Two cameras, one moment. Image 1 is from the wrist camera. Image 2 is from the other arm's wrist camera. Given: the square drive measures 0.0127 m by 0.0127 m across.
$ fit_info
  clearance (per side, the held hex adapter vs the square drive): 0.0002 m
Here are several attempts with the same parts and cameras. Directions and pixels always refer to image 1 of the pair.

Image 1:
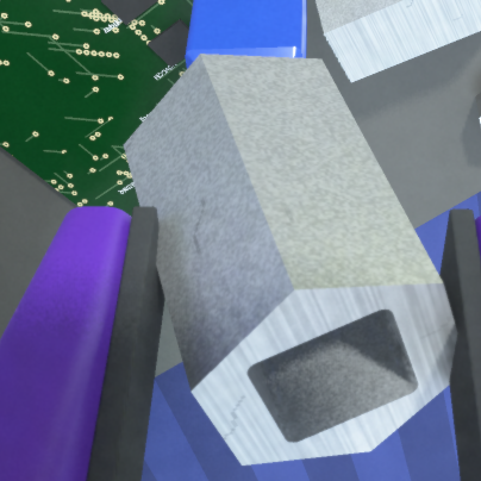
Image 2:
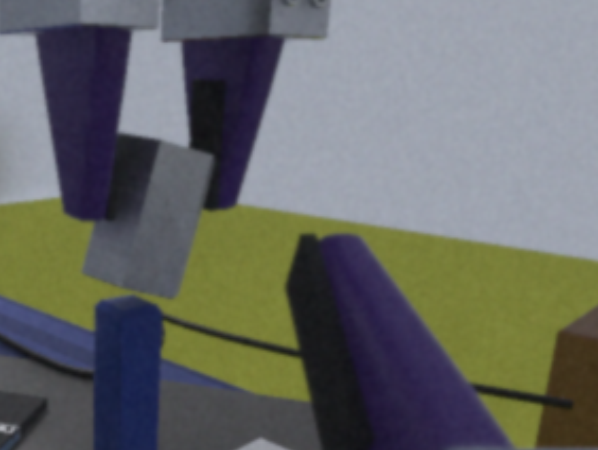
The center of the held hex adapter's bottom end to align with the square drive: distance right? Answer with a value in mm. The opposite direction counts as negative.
0.2

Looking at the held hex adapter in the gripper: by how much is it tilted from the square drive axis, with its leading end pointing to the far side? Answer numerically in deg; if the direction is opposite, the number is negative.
2

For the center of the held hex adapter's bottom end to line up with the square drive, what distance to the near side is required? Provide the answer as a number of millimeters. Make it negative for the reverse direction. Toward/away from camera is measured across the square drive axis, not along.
1.7

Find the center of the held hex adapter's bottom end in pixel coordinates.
[241, 144]

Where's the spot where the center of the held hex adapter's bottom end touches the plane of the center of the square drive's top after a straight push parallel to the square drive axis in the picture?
[243, 117]

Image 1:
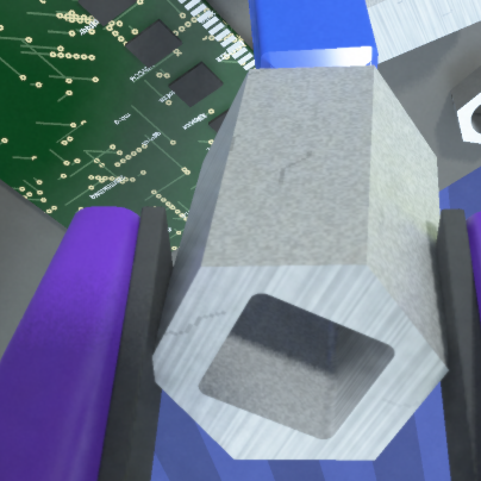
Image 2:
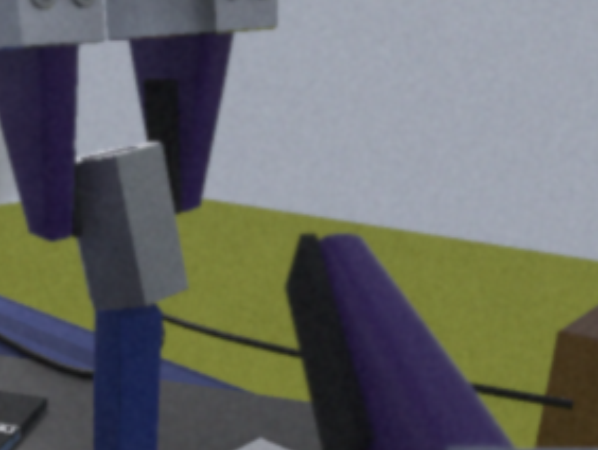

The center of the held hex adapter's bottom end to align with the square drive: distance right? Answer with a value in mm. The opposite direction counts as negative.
1.1

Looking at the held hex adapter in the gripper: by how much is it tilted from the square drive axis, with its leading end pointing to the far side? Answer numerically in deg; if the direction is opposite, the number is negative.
10

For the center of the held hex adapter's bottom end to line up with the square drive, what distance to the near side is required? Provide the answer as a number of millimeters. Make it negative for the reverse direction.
4.4

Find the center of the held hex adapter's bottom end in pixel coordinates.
[318, 158]

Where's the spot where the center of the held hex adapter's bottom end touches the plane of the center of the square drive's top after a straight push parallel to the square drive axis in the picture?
[315, 139]

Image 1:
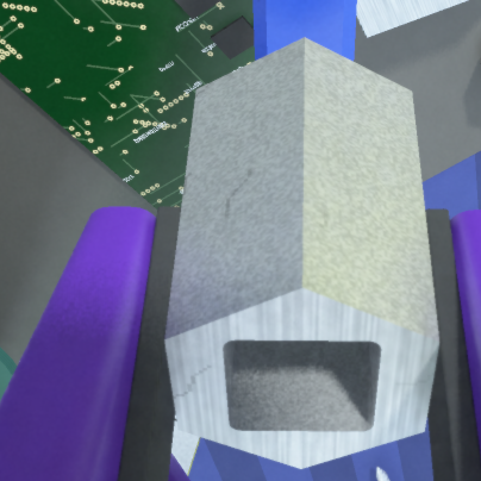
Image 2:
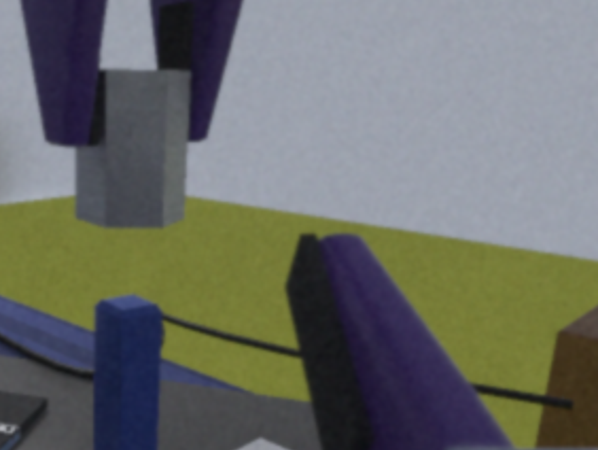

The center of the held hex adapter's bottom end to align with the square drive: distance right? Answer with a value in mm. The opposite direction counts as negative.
0.0

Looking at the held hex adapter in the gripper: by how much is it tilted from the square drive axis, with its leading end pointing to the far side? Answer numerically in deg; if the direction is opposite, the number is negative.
0

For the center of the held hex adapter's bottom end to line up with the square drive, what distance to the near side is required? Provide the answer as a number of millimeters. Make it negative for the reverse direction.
0.0

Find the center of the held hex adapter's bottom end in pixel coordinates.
[303, 137]

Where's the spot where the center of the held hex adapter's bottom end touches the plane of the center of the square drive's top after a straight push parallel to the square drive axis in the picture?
[304, 29]

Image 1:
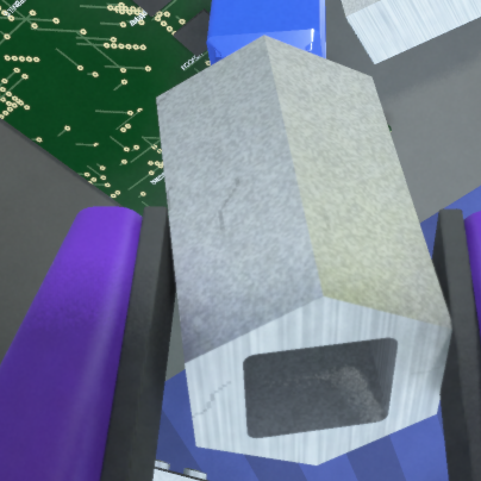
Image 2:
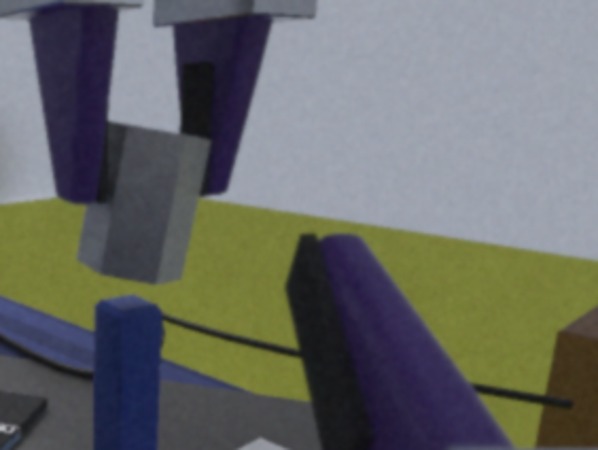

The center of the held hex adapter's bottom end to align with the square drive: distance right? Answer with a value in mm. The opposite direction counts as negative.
0.0

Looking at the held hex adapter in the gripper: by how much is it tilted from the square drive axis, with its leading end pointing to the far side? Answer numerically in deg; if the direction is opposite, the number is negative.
-2

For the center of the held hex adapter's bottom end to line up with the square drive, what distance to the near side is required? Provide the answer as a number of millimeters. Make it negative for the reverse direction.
-0.1

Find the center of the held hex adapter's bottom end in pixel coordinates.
[266, 132]

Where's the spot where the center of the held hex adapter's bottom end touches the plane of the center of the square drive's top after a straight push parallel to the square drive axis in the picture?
[268, 87]

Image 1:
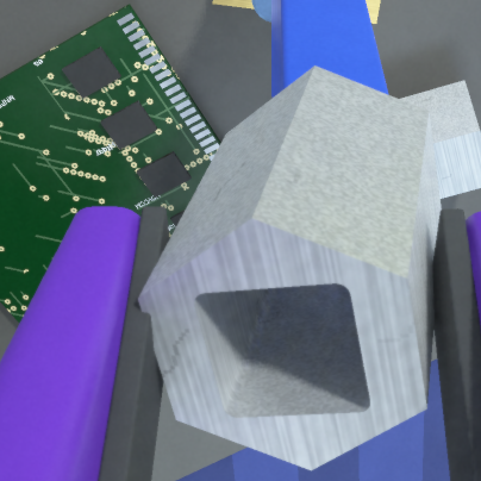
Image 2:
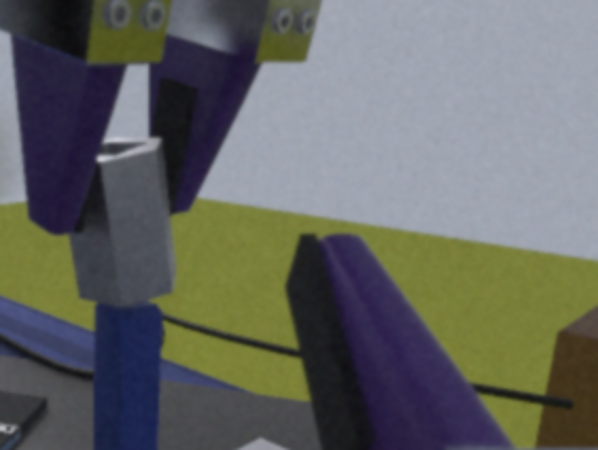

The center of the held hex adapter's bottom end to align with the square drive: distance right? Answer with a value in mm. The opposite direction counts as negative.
-0.2

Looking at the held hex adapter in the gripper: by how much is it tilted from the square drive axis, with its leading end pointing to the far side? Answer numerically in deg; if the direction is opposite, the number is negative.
2

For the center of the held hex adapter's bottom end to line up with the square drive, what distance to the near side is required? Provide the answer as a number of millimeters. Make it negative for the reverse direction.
0.0

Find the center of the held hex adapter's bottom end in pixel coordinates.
[335, 175]

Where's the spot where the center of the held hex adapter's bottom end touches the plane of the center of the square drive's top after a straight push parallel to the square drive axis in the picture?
[333, 159]

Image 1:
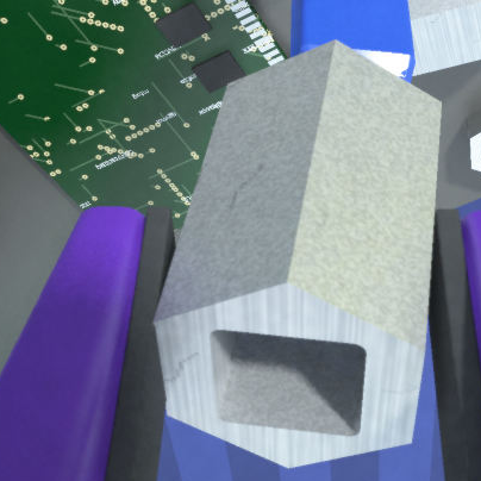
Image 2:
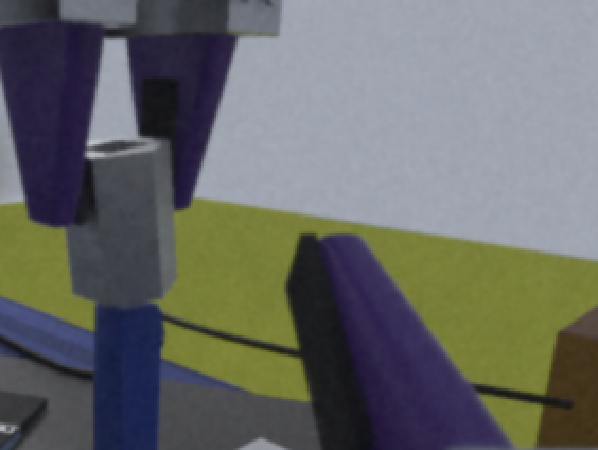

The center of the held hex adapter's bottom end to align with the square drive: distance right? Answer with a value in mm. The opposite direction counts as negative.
2.1

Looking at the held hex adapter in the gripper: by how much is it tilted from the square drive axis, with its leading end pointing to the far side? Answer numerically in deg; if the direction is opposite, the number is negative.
1

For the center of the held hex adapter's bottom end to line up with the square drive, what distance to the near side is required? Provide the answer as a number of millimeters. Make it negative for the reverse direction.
1.1

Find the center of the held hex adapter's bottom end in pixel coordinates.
[332, 140]

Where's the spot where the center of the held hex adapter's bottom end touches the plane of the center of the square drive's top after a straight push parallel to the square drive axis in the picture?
[331, 115]
